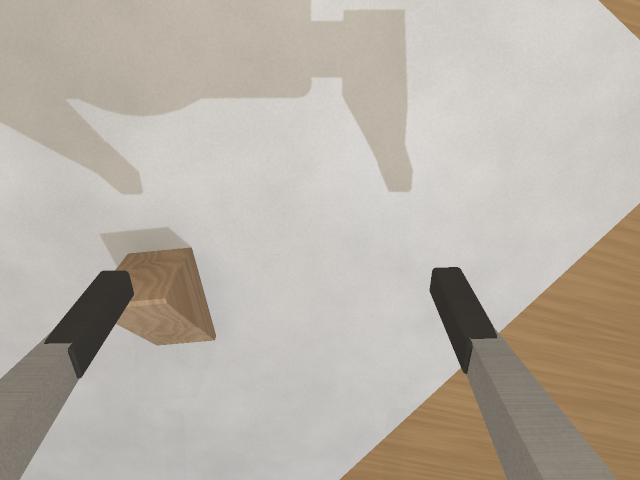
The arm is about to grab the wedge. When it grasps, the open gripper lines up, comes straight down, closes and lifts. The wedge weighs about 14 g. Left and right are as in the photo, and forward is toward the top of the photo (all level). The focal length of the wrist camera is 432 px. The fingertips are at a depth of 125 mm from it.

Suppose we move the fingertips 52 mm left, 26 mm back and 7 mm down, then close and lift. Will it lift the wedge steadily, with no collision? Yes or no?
No
